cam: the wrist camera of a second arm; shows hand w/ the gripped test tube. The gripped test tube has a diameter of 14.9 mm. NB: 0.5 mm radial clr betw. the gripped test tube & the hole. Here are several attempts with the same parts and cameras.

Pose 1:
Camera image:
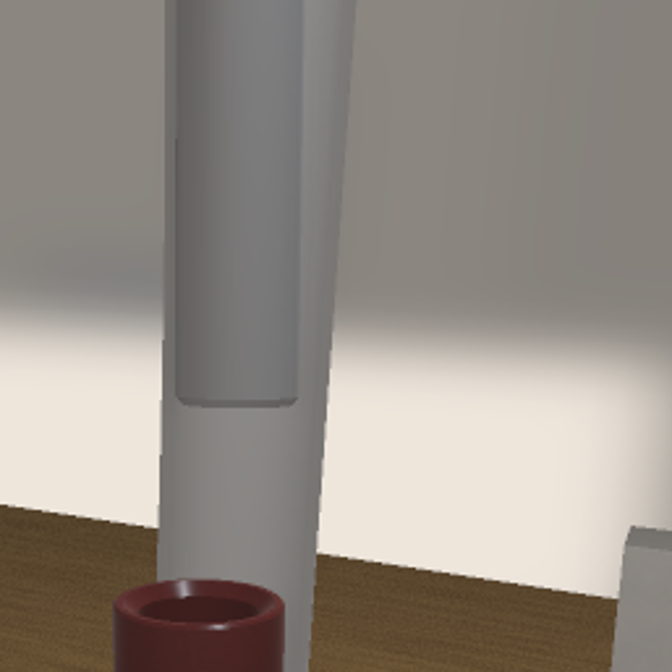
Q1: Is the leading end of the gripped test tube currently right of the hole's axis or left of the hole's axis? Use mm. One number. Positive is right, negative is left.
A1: 4.7

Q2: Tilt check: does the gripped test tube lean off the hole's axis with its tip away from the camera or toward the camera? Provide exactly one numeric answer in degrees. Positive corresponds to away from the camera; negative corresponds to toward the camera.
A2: -1

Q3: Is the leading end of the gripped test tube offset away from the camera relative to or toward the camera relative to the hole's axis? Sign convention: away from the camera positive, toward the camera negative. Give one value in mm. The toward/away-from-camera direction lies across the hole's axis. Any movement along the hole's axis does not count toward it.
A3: -3.4

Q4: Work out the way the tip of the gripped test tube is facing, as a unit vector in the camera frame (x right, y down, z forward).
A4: [0.00, 0.99, 0.11]

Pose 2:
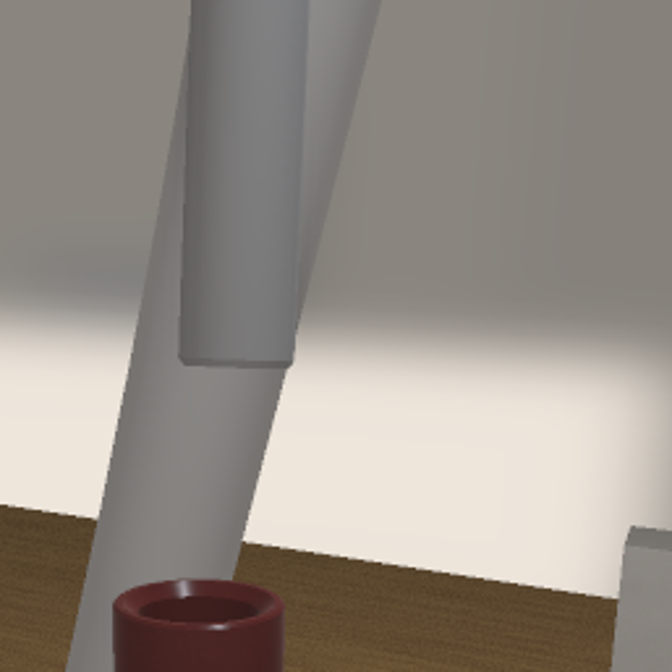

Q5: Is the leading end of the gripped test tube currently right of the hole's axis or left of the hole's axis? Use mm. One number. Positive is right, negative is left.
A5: 4.7

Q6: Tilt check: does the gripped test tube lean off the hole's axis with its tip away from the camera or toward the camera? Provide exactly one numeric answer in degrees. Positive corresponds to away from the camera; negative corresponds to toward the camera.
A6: -2

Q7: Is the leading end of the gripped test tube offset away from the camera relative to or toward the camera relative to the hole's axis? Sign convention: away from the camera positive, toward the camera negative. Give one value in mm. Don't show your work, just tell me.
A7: 5.1

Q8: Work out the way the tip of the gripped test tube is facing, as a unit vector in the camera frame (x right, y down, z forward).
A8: [-0.04, 1.00, 0.08]

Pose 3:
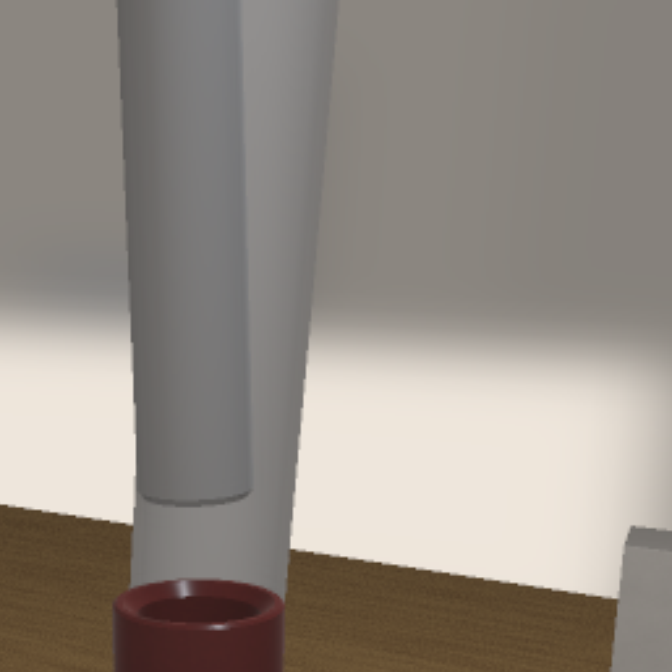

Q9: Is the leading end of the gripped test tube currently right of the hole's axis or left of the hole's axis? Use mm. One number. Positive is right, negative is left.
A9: -0.4

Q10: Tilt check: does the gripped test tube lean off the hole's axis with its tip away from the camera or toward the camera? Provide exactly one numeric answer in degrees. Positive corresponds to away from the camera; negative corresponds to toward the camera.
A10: 2

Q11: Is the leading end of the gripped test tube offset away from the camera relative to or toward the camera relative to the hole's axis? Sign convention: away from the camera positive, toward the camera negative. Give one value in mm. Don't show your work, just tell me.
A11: 3.2

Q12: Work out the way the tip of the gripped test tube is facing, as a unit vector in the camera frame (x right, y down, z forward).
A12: [0.03, 0.99, 0.16]

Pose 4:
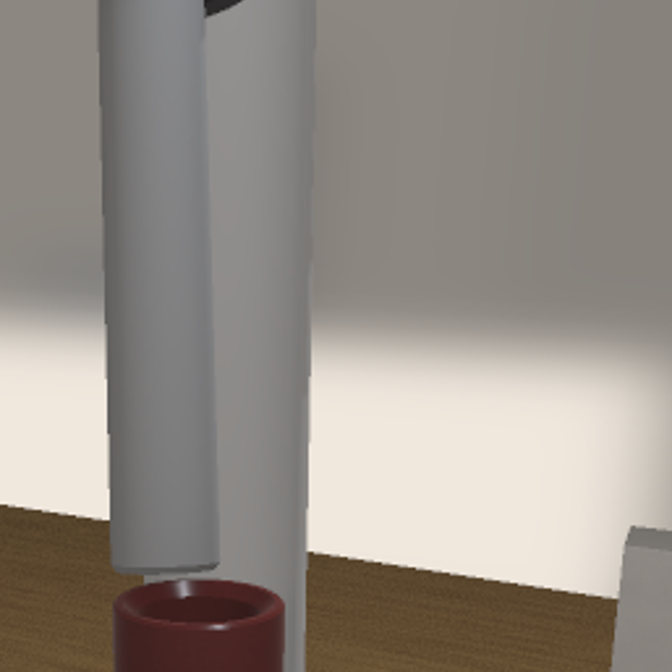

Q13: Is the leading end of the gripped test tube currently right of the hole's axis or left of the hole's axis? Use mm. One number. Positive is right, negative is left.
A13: -4.3

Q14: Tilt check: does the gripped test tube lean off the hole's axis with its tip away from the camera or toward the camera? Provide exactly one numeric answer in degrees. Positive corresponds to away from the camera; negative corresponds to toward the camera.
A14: -9

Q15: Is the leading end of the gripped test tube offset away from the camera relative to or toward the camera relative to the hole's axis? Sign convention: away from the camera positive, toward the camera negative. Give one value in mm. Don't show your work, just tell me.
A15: 9.8

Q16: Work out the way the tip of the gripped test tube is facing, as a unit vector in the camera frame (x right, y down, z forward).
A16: [0.03, 1.00, -0.04]

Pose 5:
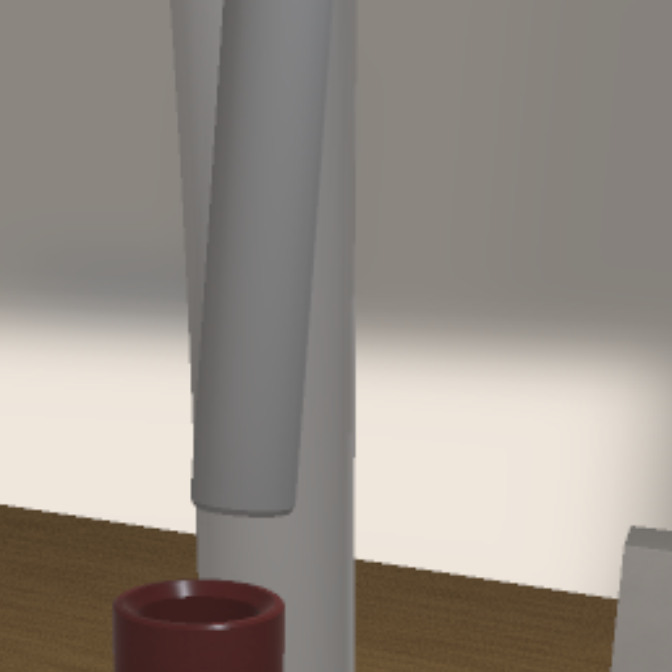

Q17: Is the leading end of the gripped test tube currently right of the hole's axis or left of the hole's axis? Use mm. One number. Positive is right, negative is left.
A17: 5.8

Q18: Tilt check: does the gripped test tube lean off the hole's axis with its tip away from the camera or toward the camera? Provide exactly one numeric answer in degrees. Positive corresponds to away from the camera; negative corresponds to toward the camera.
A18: -2

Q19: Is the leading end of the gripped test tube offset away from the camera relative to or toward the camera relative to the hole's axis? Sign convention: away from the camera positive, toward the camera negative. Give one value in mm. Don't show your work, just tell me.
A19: 15.9

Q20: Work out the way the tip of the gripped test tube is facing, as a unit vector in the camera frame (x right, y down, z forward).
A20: [-0.07, 0.99, 0.09]

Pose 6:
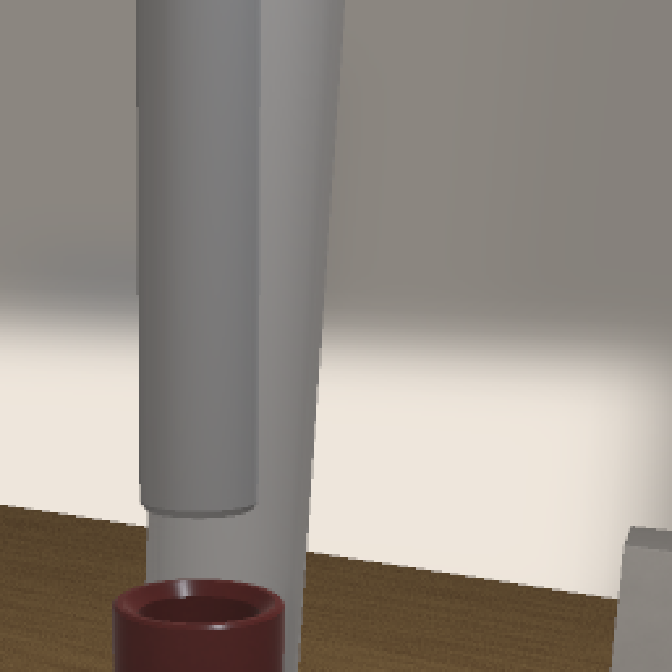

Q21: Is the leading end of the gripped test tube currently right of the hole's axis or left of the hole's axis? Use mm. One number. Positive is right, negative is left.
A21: 0.0

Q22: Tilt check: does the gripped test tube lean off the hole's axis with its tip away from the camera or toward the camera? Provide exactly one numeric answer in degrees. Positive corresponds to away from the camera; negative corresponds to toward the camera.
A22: 0

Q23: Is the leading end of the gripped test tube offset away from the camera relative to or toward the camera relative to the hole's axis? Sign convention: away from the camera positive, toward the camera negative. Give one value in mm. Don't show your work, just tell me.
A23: 0.0

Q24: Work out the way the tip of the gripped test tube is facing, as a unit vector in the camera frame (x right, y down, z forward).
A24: [0.00, 0.99, 0.12]

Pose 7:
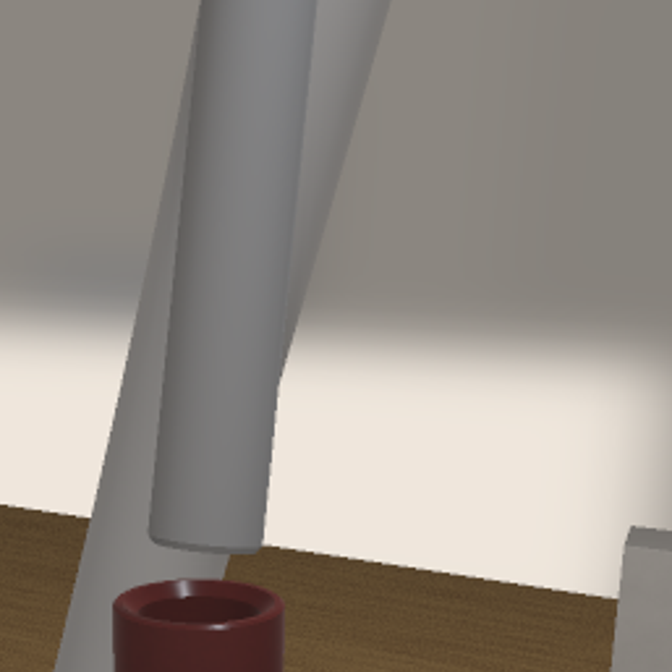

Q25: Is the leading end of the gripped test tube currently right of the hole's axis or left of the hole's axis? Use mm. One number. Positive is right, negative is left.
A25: 0.7

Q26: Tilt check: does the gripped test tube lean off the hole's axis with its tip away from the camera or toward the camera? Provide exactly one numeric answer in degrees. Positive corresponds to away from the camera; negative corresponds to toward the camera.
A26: -7

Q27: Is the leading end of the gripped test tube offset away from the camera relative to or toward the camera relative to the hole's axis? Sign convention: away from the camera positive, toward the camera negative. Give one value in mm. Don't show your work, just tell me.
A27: 2.4

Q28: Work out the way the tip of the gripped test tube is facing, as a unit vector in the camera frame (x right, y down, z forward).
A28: [-0.10, 1.00, 0.00]
